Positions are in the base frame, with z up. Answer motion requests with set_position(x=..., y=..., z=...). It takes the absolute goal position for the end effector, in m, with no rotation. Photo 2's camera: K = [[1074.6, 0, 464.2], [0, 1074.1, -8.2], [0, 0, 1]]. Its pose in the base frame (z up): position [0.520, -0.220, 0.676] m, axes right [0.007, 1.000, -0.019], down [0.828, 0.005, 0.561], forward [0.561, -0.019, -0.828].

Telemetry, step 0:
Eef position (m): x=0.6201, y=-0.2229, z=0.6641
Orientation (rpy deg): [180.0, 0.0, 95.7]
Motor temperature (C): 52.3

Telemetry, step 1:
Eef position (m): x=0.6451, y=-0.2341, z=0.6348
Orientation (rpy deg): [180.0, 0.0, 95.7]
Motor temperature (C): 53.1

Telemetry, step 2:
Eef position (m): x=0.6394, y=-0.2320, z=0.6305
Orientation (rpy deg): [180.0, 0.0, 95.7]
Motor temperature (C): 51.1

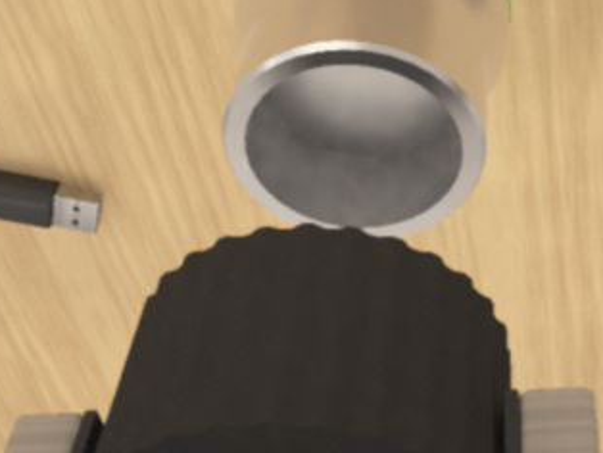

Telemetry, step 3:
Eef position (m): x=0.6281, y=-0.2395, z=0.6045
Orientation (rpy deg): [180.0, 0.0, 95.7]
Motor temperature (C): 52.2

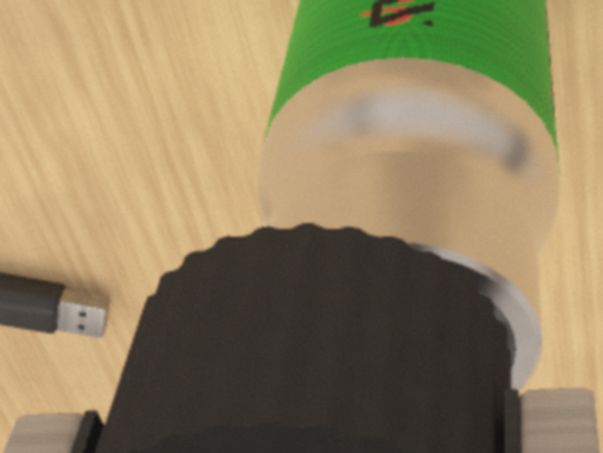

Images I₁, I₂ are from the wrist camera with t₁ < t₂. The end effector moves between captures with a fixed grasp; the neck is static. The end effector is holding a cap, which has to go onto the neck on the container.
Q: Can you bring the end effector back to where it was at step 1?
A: set_position(x=0.6451, y=-0.2341, z=0.6348)
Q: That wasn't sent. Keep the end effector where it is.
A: set_position(x=0.6281, y=-0.2395, z=0.6045)
